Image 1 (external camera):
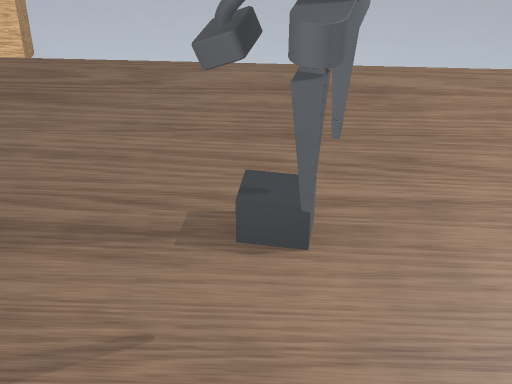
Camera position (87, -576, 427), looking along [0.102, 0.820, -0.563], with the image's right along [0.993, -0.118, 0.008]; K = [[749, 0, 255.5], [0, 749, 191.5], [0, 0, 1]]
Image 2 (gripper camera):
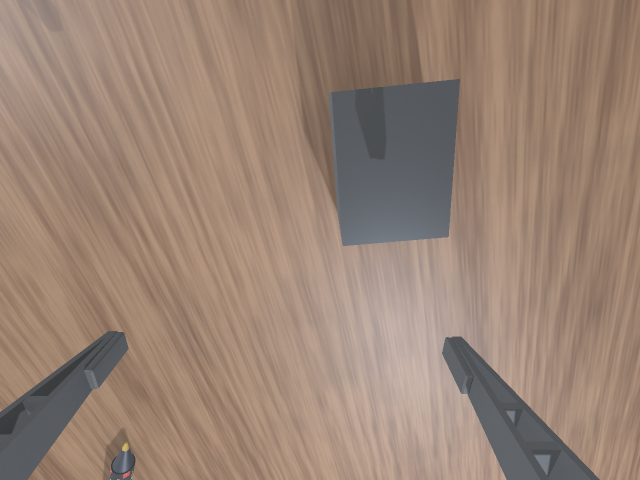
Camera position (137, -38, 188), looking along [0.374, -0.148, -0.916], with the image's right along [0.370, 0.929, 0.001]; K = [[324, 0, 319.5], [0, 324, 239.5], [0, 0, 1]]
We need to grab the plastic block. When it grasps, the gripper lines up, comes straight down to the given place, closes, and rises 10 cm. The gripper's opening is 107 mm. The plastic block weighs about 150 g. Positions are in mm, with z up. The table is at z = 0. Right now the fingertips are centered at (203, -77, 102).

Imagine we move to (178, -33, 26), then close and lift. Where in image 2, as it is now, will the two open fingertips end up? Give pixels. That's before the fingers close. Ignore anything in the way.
(253, 175) and (464, 179)

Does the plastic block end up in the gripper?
Yes.

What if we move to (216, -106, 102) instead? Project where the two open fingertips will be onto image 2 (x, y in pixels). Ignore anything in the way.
(82, 390) and (374, 394)

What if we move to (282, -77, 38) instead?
(260, 363) and (436, 365)

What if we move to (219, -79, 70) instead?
(183, 319) and (421, 323)

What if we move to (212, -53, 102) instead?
(202, 338) and (517, 343)
